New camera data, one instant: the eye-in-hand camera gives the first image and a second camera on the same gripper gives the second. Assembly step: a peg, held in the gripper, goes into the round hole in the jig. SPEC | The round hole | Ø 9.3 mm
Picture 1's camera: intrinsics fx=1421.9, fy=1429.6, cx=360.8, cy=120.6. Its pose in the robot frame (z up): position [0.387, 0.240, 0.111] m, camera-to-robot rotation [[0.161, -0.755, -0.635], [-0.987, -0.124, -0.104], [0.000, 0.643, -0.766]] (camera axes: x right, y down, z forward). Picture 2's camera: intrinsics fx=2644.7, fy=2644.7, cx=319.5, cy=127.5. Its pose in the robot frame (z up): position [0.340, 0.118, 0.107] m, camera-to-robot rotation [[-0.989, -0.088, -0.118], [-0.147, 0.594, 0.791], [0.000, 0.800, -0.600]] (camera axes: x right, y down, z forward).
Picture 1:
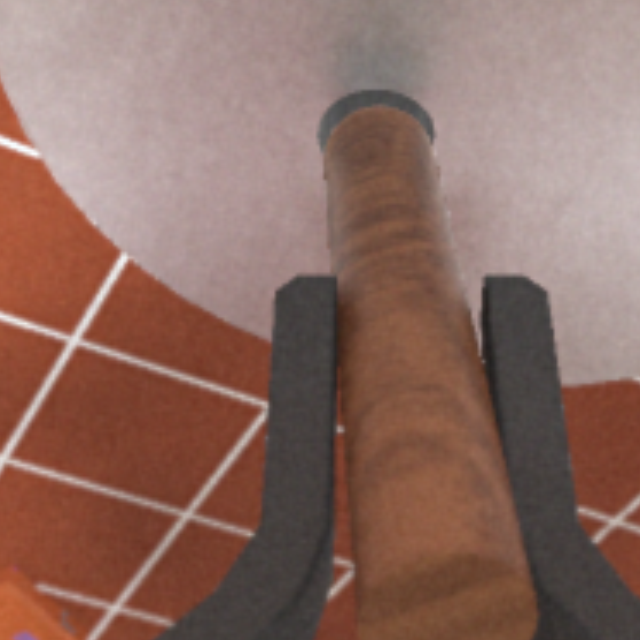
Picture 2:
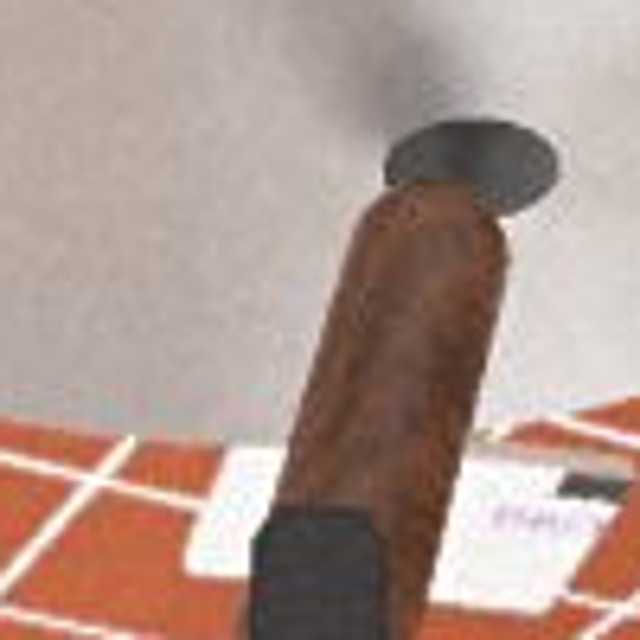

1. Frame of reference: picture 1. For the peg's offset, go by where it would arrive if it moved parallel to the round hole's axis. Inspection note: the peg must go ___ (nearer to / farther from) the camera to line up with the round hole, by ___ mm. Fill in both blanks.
Farther from, 1.4 mm

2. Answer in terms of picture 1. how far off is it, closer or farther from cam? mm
closer, 1.4 mm

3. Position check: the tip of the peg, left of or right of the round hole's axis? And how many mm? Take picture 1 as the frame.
0.0 mm

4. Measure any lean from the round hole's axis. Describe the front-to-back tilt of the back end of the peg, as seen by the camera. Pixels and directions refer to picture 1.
Leaning toward the camera

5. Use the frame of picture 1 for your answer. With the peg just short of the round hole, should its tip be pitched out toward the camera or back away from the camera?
Out toward the camera
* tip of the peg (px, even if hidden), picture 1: (375, 136)
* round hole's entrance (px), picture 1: (376, 135)
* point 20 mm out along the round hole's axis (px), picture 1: (378, 328)
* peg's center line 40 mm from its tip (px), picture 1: (427, 486)
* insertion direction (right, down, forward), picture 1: [0.00, -0.64, 0.77]
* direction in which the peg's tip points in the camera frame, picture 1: [-0.06, -0.44, 0.90]
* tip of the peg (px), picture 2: (445, 200)
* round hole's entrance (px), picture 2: (471, 171)
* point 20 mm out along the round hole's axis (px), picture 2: (485, 512)
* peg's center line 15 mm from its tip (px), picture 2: (379, 437)
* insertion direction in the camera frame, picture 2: [0.00, -0.80, 0.60]
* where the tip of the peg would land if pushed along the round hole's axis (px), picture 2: (444, 172)
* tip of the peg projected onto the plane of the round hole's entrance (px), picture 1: (375, 121)
